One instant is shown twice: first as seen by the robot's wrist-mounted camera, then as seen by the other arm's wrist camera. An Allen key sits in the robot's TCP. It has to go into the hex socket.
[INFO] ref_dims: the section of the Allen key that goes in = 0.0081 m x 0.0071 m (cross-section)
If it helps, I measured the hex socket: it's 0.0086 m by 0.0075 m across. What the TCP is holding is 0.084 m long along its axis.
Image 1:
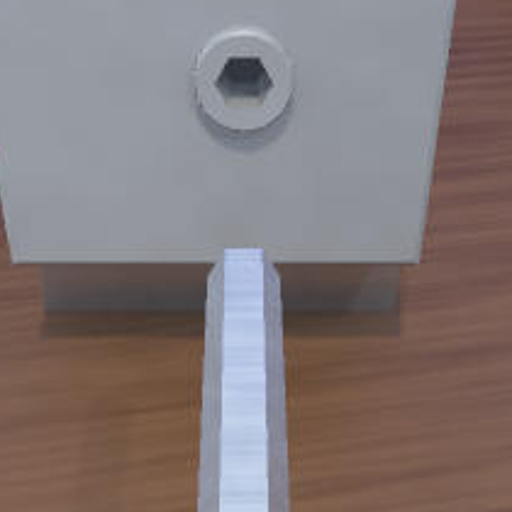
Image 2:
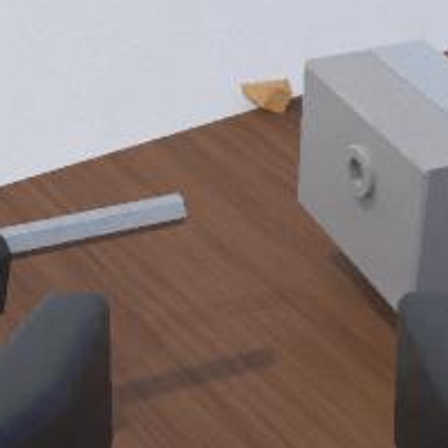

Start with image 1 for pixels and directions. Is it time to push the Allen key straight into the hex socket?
Yes. It's lined up and straight, so slide it straight in.
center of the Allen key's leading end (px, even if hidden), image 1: [243, 274]
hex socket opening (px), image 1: [244, 84]
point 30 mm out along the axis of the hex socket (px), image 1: [244, 185]
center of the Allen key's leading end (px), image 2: [182, 208]
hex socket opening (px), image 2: [355, 172]
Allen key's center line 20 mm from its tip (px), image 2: [107, 224]
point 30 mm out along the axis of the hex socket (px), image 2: [254, 193]
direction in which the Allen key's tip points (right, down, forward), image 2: [0.92, -0.19, 0.35]
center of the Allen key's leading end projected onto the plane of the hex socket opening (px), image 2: [355, 172]
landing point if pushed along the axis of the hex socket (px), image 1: [243, 84]
